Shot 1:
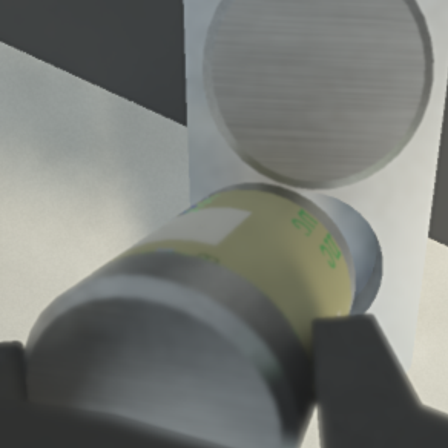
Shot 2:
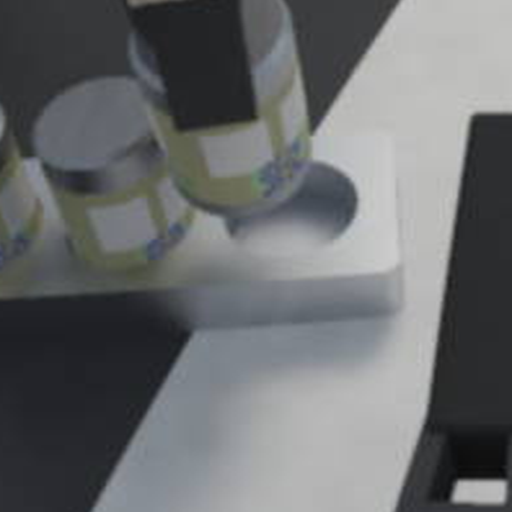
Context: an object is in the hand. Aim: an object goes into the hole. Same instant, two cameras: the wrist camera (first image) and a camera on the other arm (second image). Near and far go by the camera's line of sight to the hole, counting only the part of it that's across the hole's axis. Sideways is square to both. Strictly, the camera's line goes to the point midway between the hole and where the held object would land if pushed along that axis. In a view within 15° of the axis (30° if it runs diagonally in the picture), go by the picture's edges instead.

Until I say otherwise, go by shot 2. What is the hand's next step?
Tilt the object's rear end 13° further from the camera, pivoting on its leading end. Shift the object 11.4 mm to the right and 7.5 mm further from the camera. Then push it straight in.
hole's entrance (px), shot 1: (304, 269)
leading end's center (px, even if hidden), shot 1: (264, 272)
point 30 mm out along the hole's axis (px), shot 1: (305, 316)
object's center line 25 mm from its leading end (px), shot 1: (226, 321)
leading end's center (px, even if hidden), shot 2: (241, 160)
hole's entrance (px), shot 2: (290, 206)
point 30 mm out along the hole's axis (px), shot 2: (275, 132)
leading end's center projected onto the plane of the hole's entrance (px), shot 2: (258, 230)
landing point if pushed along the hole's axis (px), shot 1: (270, 234)
